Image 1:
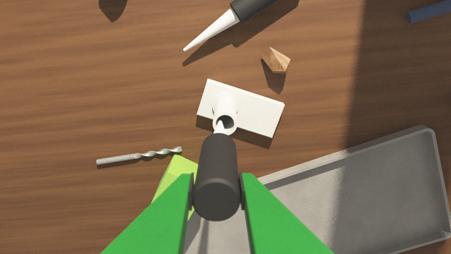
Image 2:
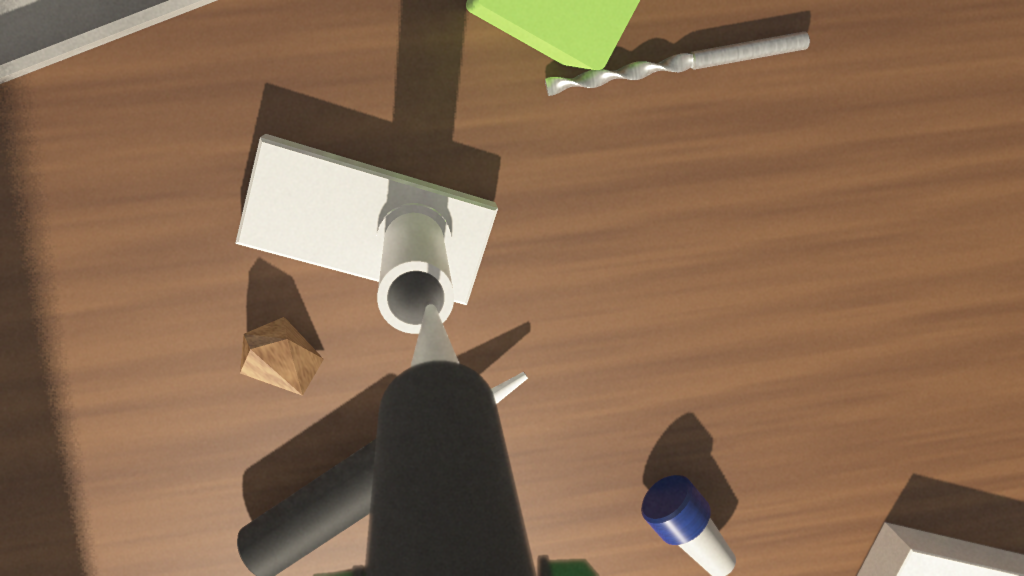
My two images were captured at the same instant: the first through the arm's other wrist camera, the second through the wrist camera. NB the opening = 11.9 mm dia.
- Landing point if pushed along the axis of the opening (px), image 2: (430, 305)
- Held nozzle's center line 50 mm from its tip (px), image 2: (439, 425)
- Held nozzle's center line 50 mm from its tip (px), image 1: (218, 151)
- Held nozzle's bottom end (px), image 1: (220, 122)

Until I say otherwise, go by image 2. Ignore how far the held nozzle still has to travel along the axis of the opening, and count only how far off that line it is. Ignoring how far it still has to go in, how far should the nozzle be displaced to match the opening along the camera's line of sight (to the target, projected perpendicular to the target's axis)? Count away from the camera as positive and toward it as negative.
-1.9 mm

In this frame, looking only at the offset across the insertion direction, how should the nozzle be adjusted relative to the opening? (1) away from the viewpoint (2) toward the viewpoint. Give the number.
2
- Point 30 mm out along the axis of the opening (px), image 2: (417, 354)
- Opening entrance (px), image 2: (415, 298)
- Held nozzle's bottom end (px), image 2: (430, 309)

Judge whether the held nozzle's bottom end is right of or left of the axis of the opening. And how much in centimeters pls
Right, 0.29 cm
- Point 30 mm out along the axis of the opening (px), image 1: (224, 139)
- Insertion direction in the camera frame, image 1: [0.01, -0.30, 0.95]
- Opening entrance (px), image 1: (225, 123)
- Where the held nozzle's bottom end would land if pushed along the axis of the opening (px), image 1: (220, 121)

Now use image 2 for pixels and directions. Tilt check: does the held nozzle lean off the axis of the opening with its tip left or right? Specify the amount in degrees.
0 degrees

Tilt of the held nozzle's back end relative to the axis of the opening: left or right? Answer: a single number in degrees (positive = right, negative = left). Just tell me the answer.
0
